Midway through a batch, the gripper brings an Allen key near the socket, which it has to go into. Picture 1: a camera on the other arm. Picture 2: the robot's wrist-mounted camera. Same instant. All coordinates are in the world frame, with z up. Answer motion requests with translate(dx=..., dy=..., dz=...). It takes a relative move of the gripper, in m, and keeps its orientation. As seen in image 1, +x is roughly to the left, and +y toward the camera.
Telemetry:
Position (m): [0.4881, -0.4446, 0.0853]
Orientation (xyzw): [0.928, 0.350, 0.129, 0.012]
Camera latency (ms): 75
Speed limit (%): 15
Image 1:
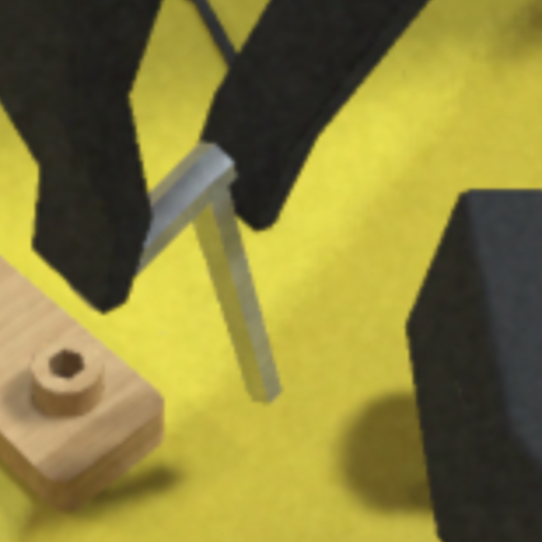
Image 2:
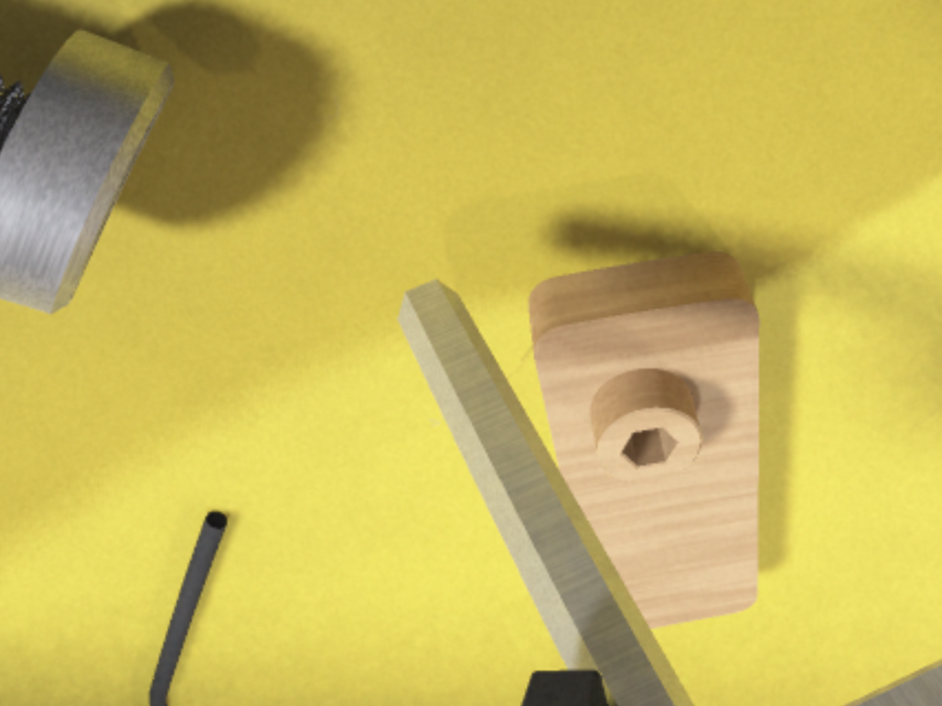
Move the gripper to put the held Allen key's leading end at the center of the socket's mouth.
translate(dx=0.0393, dy=-0.0103, dz=-0.0020)
